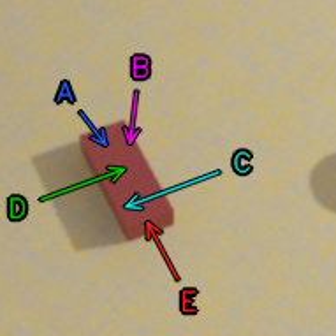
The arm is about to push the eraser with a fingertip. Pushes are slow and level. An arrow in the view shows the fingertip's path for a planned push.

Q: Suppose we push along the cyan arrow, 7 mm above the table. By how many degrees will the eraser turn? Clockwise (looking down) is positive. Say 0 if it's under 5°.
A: 33
